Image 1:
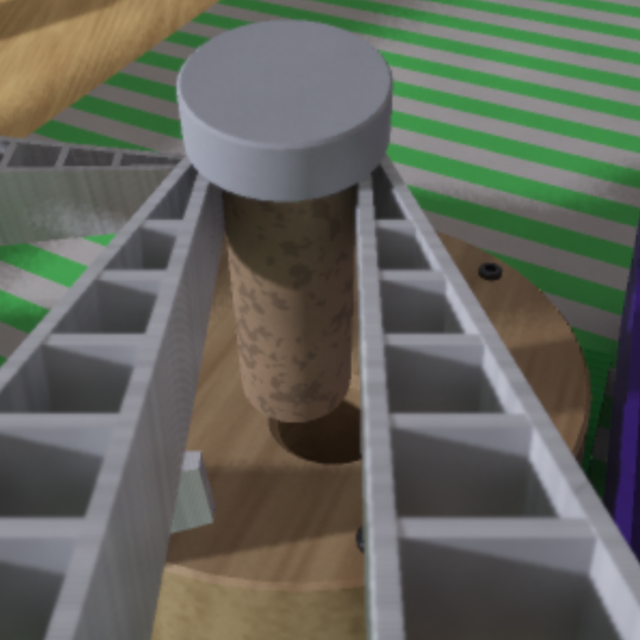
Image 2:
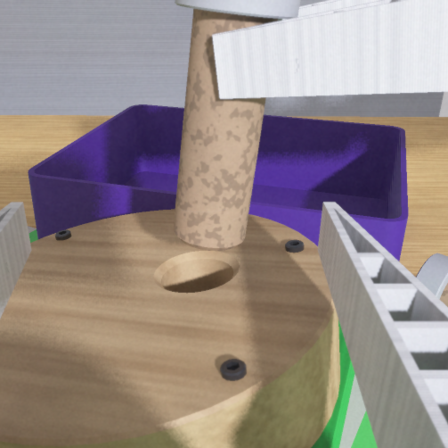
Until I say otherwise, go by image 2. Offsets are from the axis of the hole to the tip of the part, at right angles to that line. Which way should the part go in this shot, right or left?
It should go left.

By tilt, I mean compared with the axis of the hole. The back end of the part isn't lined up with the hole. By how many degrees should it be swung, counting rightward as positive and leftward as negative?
-13.6°

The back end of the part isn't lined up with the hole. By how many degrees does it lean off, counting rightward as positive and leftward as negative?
+13.6°

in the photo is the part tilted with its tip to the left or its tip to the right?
left

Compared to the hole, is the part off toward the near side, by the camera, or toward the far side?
Toward the near side, 7.4 mm.
